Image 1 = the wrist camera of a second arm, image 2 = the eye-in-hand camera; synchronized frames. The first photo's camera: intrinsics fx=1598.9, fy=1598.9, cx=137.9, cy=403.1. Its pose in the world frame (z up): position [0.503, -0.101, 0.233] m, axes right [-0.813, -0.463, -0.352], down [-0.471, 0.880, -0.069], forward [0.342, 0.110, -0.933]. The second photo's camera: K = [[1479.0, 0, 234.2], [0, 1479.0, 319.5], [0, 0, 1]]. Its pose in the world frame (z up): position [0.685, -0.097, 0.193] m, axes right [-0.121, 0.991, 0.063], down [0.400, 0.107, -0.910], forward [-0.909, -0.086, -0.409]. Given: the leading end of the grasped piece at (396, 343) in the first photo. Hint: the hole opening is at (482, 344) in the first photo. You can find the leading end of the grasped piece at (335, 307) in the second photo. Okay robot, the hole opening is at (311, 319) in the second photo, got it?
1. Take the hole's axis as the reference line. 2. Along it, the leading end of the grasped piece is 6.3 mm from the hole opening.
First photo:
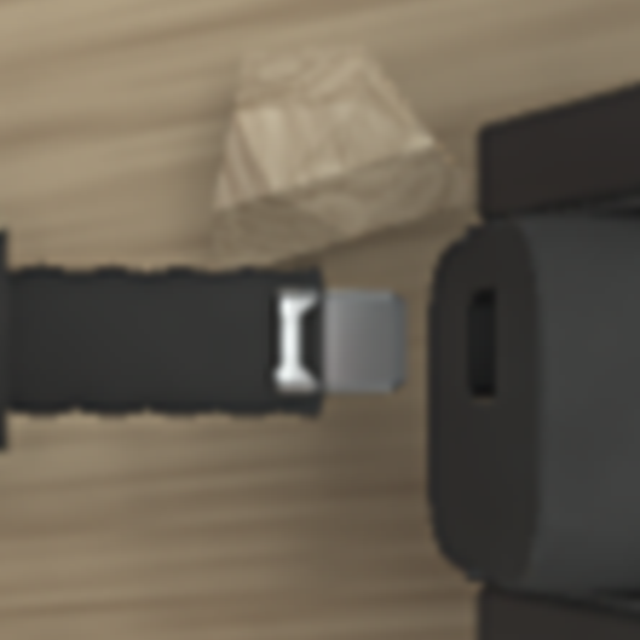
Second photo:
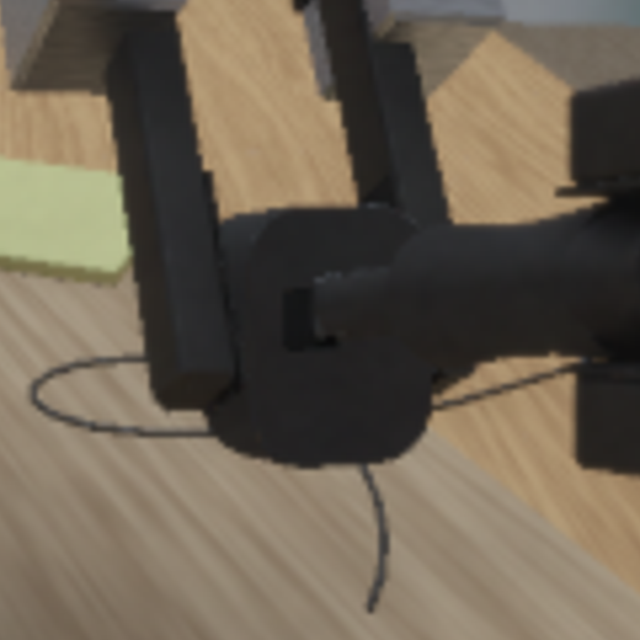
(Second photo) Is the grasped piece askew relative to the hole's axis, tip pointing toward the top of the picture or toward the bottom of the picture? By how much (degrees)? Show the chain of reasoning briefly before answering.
Tip at (335, 307)
50 mm back along its center line: (596, 282)
If it were straight, that would be at (598, 307)
The difference has a component of 24.9 px toward the top of the picture
At about 11.89 px/mm, that's 24.9 / 11.89 = 2.1 mm
Its tail end leans asin(2.1 / 50) = 2° that way, so its tip points toward the bottom of the picture
Final answer: down, 2°
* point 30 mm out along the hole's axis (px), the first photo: (49, 343)
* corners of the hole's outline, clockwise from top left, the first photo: (468, 294), (496, 287), (496, 396), (468, 397)
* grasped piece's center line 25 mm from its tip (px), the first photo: (30, 341)
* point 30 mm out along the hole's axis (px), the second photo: (440, 322)
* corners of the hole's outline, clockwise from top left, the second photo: (283, 289), (338, 288), (340, 349), (284, 351)
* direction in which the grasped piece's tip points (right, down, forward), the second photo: [-0.38, 0.03, 0.93]
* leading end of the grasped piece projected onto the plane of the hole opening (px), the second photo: (311, 307)
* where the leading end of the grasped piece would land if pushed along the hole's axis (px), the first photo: (487, 343)
